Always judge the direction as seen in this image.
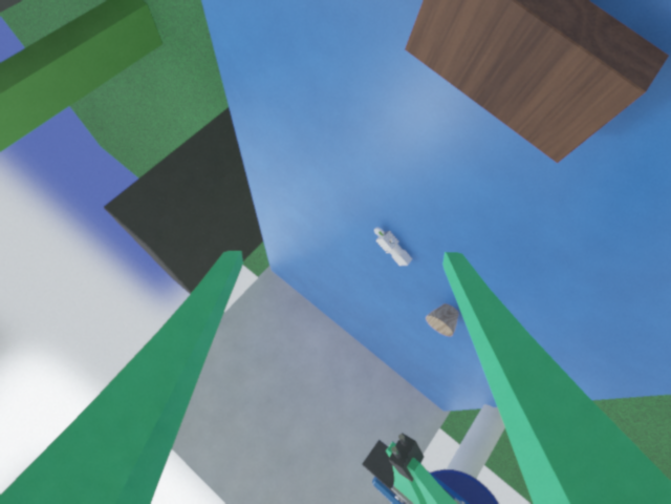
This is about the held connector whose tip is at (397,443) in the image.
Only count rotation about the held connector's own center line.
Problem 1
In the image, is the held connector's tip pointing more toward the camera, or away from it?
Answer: Toward
